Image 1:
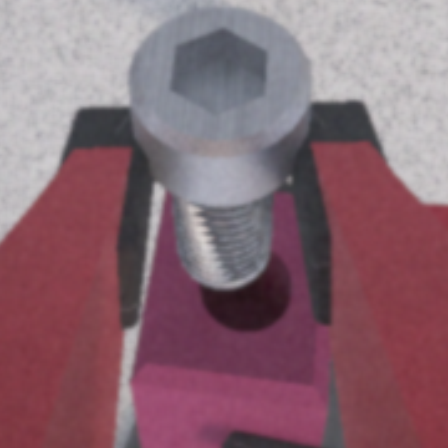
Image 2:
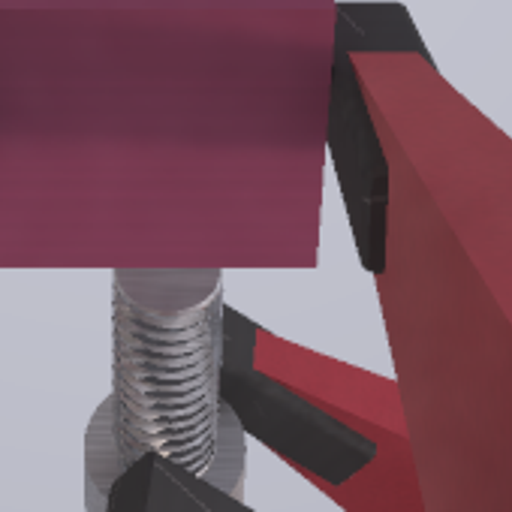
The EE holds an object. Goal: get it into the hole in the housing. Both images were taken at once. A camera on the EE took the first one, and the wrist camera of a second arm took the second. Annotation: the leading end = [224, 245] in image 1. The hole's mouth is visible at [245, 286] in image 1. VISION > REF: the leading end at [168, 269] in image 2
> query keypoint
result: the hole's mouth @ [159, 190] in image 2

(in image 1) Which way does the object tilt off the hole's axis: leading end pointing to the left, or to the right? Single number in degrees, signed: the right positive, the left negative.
0

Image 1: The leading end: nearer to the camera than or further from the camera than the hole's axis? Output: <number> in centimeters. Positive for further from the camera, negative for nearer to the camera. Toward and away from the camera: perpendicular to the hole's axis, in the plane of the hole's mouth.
-0.07

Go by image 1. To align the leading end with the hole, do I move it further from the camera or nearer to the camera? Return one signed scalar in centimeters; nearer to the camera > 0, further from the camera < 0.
-0.07
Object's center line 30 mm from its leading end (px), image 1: [220, 110]
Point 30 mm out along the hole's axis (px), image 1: [248, 172]
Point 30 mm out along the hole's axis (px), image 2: [158, 404]
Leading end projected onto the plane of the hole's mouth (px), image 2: [168, 171]
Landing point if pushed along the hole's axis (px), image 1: [224, 290]
